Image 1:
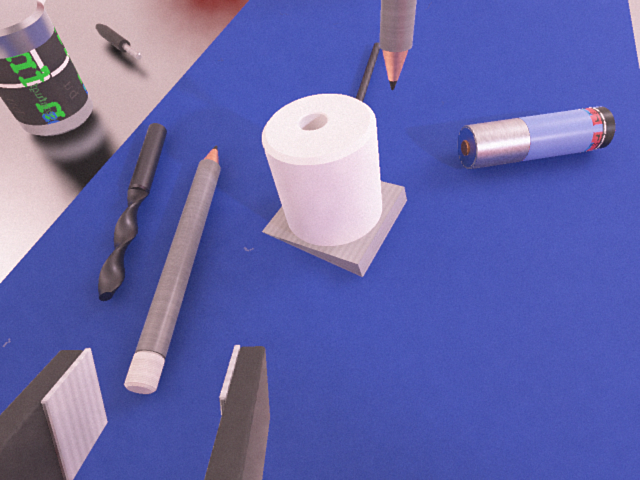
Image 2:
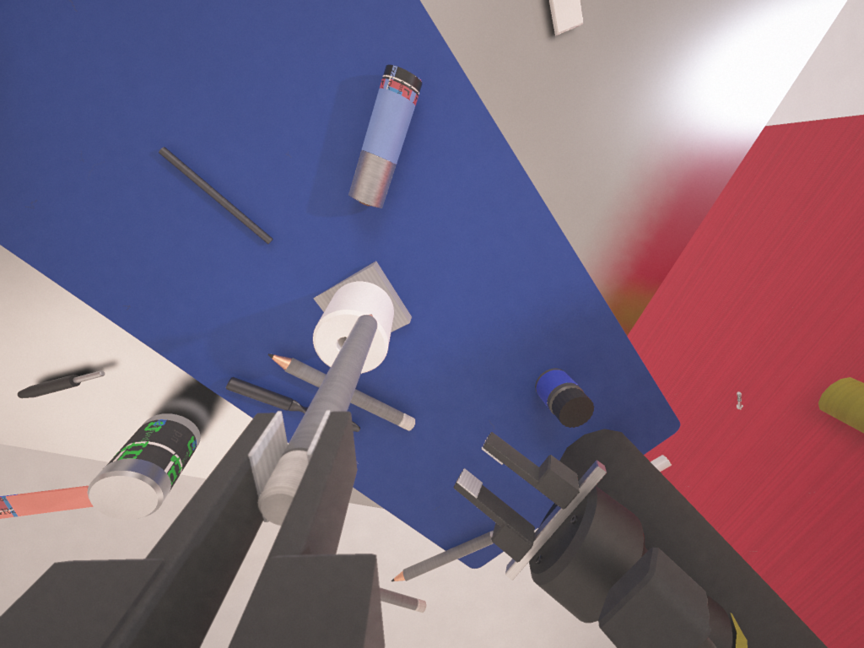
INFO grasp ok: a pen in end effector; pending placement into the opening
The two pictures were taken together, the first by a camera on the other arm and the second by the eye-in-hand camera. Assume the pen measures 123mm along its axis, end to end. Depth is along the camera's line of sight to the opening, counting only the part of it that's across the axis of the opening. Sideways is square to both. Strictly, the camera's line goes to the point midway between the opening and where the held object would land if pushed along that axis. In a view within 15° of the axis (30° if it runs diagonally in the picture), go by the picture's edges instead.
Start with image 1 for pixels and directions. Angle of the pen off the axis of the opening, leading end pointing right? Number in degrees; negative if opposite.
-6
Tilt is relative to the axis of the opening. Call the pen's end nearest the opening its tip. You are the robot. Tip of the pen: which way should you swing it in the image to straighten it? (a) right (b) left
a
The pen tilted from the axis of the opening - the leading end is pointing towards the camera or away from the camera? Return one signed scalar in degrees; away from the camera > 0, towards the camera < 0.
-4
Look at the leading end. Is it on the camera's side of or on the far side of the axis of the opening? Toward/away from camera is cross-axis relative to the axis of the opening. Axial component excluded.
camera's side
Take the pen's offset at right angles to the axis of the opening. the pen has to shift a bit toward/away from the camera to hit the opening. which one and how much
away, 2.6 mm
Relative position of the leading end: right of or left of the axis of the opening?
right
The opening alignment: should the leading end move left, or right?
left
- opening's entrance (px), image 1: (312, 120)
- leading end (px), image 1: (392, 89)
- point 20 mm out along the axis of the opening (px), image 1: (302, 71)
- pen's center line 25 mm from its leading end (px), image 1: (397, 13)
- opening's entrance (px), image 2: (346, 345)
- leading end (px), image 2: (371, 314)
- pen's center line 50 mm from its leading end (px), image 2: (352, 355)
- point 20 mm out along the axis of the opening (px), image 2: (338, 365)
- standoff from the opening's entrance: 9.5 mm
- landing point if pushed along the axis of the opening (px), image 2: (373, 307)
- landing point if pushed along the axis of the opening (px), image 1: (393, 112)
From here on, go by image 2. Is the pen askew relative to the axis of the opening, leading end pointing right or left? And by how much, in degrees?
right, 3°
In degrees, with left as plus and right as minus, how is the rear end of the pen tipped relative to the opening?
+3°
